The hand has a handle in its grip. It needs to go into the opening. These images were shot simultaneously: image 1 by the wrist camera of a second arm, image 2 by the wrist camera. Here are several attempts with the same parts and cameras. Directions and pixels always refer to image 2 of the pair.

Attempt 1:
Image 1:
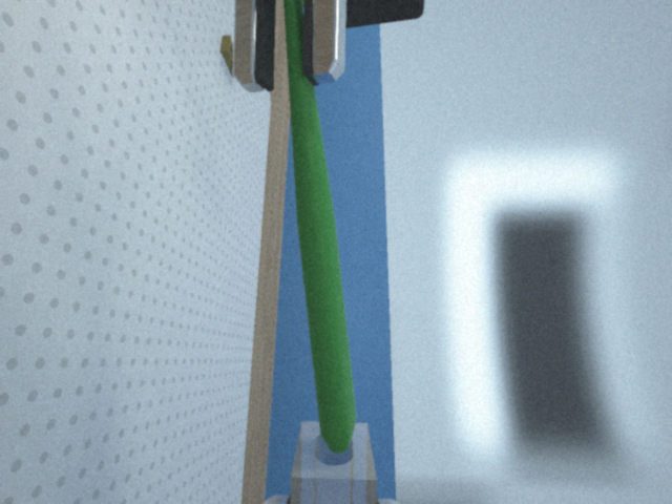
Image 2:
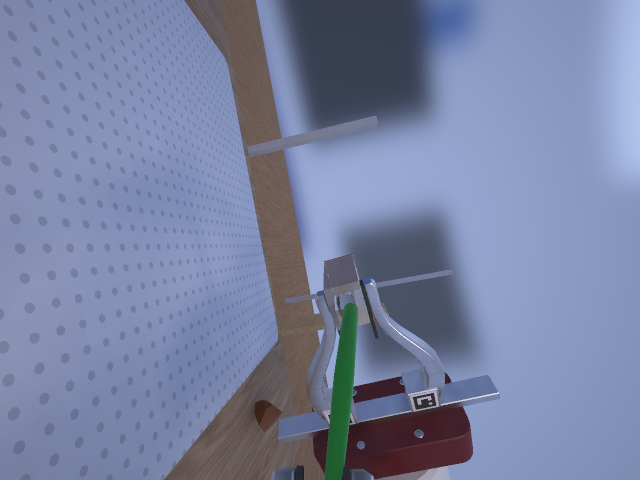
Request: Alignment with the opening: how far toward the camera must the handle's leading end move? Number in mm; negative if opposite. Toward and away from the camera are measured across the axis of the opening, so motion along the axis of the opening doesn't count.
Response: 1

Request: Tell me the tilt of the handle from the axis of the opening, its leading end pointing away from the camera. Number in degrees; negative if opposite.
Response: -1

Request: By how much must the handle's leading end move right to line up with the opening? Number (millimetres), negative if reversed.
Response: -2

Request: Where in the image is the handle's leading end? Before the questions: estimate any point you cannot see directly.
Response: (351, 310)

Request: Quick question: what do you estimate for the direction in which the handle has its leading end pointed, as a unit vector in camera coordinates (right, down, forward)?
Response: [0.16, -0.31, 0.94]

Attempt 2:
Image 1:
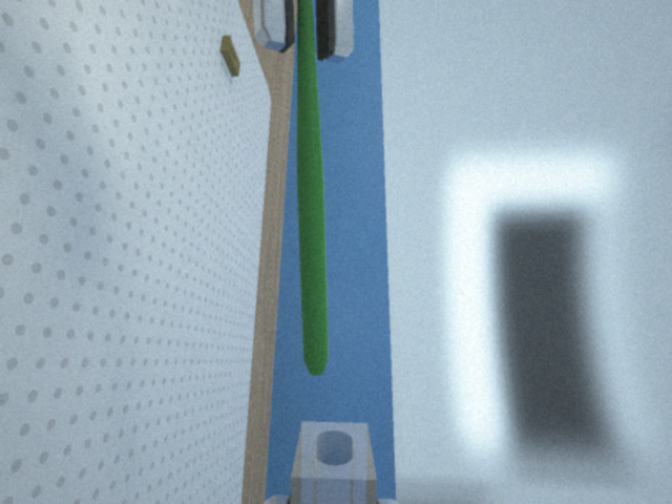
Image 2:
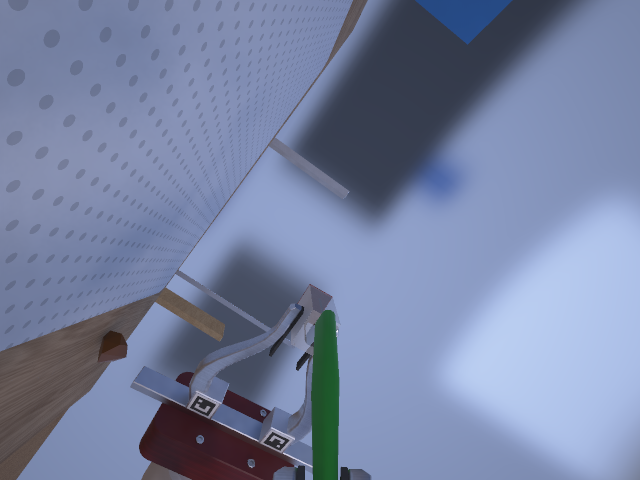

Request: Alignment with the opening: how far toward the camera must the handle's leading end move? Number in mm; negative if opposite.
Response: -14

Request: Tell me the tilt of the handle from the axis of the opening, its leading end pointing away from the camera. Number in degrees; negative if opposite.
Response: -3

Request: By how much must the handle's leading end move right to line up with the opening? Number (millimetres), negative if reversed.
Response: -6

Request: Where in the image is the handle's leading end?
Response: (325, 316)

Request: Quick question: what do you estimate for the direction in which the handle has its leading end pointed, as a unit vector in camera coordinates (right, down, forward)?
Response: [0.04, -0.26, 0.96]

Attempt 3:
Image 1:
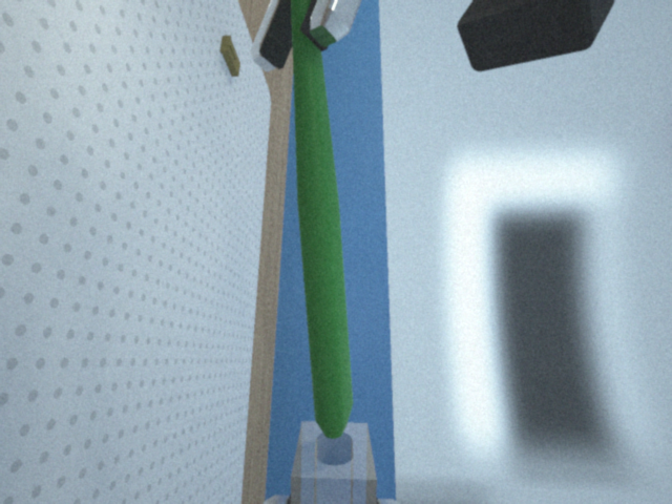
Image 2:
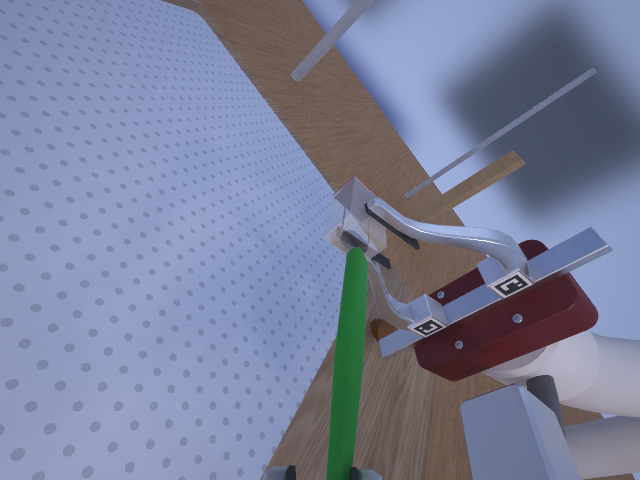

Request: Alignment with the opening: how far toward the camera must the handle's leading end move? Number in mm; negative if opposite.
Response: 1

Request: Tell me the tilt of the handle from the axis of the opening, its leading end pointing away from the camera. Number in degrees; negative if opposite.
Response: -7

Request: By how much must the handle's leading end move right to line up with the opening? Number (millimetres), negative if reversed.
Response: -2

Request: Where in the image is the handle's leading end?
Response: (358, 252)

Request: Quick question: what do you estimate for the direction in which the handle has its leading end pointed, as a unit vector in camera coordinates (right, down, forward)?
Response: [0.16, -0.65, 0.74]

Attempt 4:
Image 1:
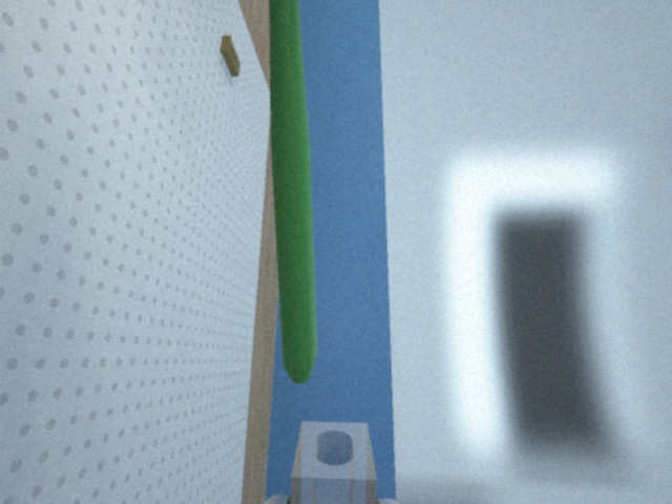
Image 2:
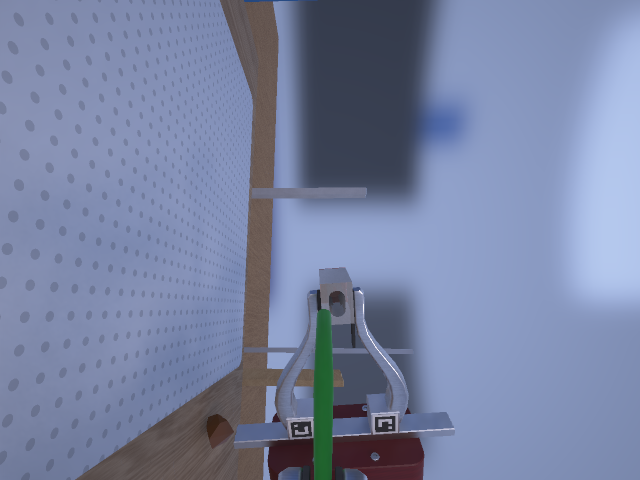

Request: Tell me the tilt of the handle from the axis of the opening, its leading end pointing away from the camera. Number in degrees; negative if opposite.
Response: -9

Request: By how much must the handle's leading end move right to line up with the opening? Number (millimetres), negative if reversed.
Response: 7

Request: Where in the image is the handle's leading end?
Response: (323, 316)

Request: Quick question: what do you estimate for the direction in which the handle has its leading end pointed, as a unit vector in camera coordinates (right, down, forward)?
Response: [0.04, -0.26, 0.96]

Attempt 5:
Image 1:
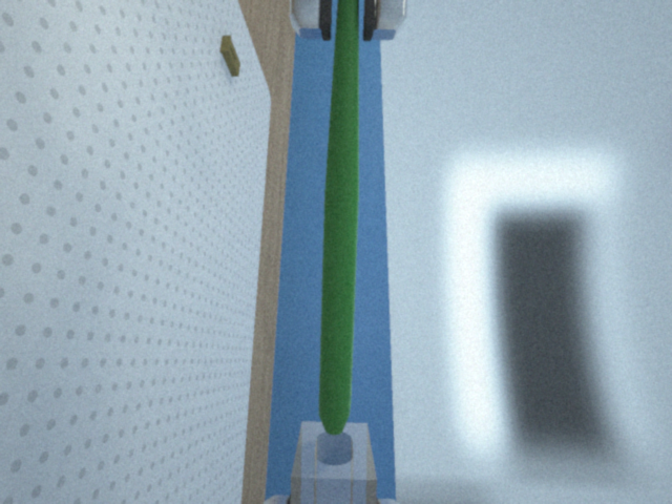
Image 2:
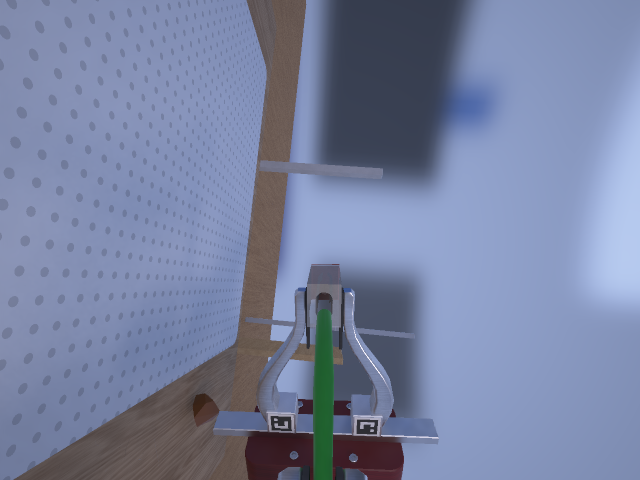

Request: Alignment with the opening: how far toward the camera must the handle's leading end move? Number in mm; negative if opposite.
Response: 3

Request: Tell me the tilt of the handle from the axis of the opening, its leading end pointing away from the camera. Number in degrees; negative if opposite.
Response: -5

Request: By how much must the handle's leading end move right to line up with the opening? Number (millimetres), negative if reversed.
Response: 0

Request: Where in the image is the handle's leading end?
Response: (323, 316)

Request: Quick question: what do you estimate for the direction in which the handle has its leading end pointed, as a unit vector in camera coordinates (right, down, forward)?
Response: [0.04, -0.26, 0.96]
